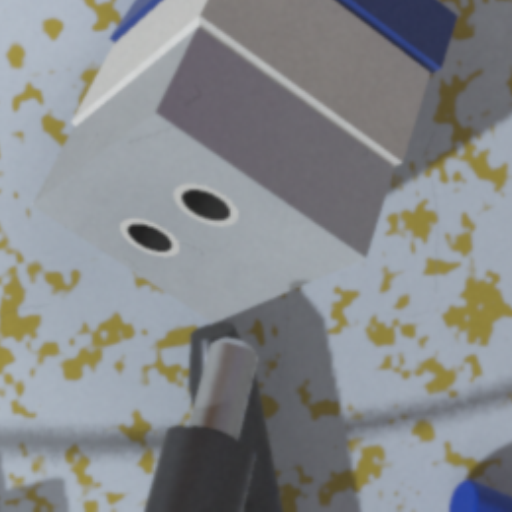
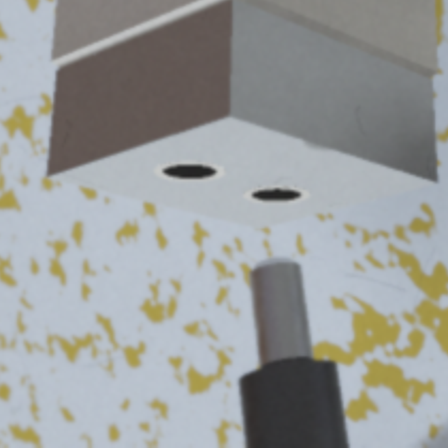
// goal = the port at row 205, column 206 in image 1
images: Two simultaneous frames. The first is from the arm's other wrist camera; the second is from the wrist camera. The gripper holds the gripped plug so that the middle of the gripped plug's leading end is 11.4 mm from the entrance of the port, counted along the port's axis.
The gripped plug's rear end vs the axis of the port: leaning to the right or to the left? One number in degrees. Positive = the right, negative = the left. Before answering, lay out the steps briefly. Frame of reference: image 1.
Tip at (235, 345)
10 mm back along its center line: (213, 433)
If it were straight, that would be at (204, 427)
The difference has a component of 10.2 px to the right
At about 9.42 px/mm, that's 10.2 / 9.42 = 1.1 mm
Its rear end leans asin(1.1 / 10) = 6° that way, so its tip points to the left
Answer: 6
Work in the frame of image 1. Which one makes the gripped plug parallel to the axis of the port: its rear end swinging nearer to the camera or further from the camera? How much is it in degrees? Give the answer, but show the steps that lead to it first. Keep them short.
Tip at (235, 345)
10 mm back along its center line: (213, 433)
If it were straight, that would be at (204, 427)
The difference has a component of 3.4 px further from the camera
At about 3.39 px/mm, that's 3.4 / 3.39 = 1.0 mm
Its rear end leans asin(1.0 / 10) = 6° that way, so its tip points nearer to the camera
Answer: 6° nearer
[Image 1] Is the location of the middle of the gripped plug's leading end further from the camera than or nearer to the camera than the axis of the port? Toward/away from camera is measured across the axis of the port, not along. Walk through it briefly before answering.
Image 1: tip at (235, 345), port at (206, 205)
Image 2: tip at (273, 262), port at (189, 171)
Let g be the gap along the axis, d the offset away from image 1's camera, and s the offset to the right in image 1
s ≈ 9.0 mm
In image 1 it looks 12.9 mm out along the axis: 0.87 g + 0.5 d - 0.02 s = 12.9
In image 2 it looks 8.9 mm across the axis (right is positive): 0.95 d + 0.33 s = 8.9
Solving: g = 11.4 mm, d = 6.2 mm
Answer: further
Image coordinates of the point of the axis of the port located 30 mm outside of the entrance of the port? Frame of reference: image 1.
(100, 450)
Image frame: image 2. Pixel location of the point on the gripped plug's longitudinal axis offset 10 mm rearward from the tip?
(286, 362)
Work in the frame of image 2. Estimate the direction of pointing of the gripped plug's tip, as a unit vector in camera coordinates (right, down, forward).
[-0.17, -0.85, 0.49]
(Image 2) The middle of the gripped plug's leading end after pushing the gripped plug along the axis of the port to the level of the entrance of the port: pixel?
(275, 155)
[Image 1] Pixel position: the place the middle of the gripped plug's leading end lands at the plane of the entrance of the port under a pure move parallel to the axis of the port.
(267, 259)
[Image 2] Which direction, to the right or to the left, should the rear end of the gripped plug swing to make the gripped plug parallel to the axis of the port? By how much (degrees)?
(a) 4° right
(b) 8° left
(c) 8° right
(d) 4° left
b
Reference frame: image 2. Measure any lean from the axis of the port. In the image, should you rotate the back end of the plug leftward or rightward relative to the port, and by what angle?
Leftward, 8°
